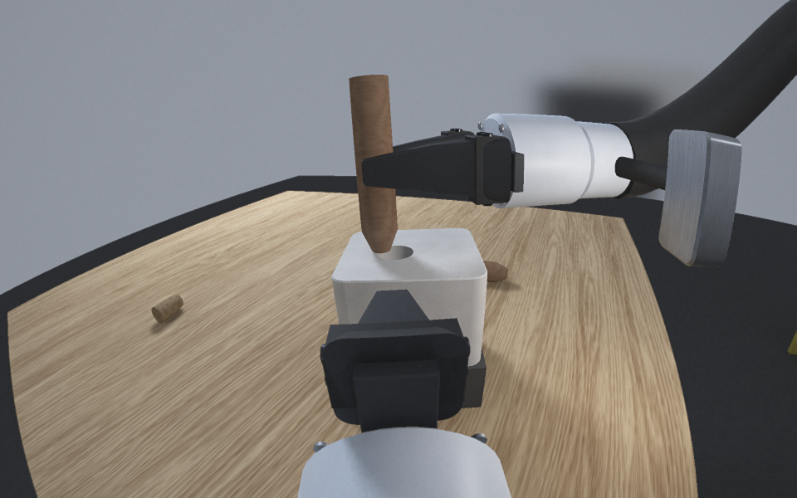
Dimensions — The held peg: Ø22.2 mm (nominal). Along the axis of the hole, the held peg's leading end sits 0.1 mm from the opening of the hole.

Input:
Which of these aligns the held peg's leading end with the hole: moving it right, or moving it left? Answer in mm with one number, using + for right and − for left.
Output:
8.5

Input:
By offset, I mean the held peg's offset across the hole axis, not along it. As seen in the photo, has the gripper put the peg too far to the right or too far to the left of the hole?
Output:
It has put it too far to the left.

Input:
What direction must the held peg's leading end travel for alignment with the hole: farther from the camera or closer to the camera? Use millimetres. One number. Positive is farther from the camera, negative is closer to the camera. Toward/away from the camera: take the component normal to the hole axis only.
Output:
-5.6

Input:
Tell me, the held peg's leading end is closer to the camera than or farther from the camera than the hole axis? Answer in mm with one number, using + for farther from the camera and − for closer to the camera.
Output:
5.6
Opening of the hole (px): (395, 252)
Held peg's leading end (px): (381, 249)
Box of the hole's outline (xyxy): [376, 245, 413, 259]
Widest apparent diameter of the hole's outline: 37 px
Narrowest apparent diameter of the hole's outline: 14 px
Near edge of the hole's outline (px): (396, 259)
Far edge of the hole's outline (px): (394, 245)
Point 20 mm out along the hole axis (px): (393, 221)
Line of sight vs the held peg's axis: 68°
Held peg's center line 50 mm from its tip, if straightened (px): (375, 170)
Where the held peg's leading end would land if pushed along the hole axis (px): (381, 250)
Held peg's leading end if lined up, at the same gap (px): (395, 252)
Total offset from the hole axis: 10.1 mm
